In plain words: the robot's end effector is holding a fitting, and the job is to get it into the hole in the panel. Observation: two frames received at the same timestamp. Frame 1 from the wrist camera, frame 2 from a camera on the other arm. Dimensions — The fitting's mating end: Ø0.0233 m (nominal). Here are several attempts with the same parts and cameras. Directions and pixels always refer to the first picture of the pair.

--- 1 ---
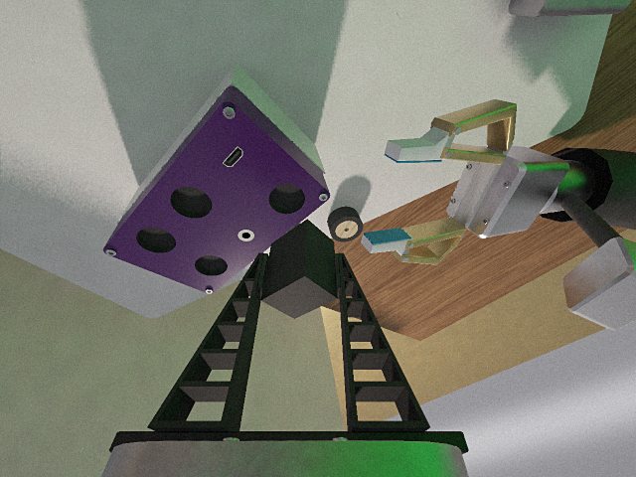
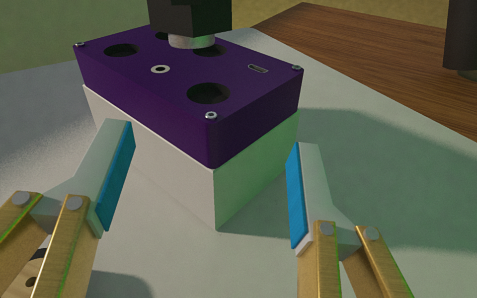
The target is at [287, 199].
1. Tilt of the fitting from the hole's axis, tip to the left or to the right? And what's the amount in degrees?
Right, 9 degrees
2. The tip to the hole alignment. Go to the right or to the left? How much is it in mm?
Left, 6.9 mm
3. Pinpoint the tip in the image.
[302, 235]

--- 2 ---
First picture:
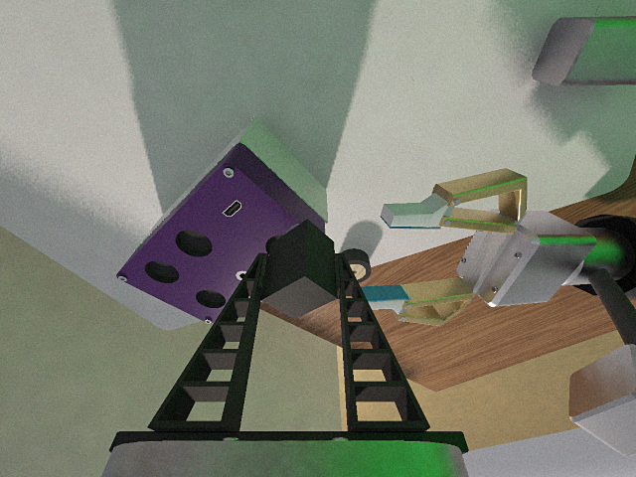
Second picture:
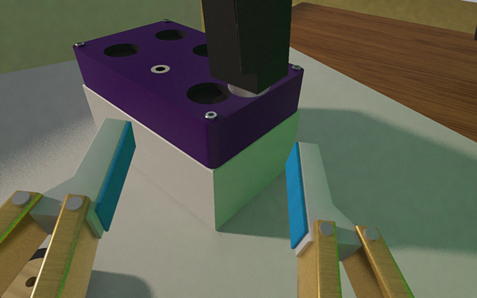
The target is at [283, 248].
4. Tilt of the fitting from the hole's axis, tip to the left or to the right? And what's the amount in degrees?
0 degrees
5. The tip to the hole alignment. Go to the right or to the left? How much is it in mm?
Left, 12.9 mm
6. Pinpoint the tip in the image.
[302, 235]

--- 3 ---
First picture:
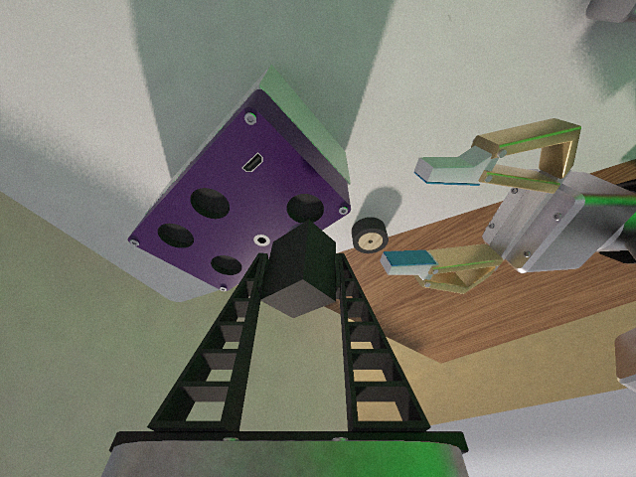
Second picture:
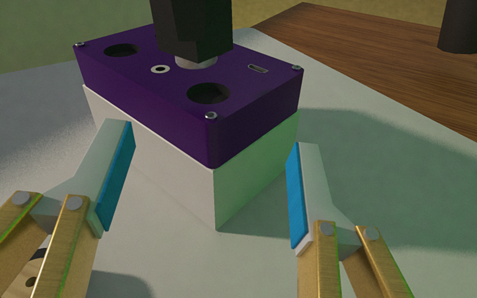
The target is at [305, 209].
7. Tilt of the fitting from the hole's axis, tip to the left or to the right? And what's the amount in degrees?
Right, 2 degrees
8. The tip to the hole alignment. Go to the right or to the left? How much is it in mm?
Left, 0.7 mm
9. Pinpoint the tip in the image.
[304, 234]

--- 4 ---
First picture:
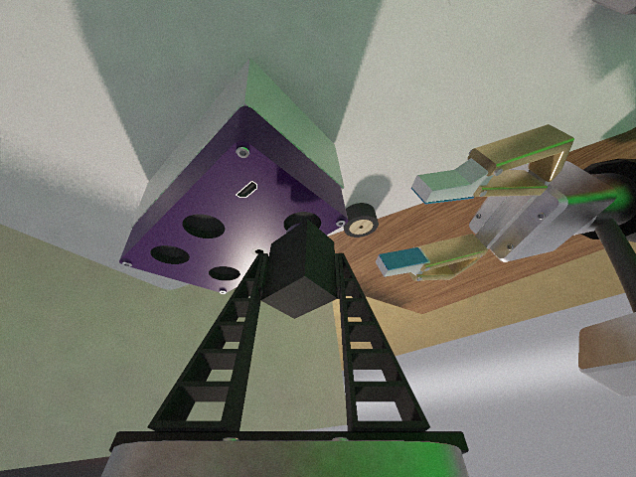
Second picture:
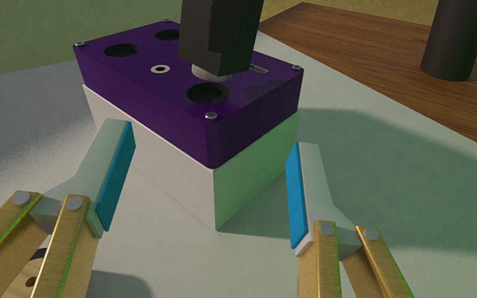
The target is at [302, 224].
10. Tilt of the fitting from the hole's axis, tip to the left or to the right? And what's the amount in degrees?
Right, 6 degrees
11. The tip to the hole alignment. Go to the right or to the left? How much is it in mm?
Right, 0.3 mm
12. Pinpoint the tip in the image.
[302, 235]
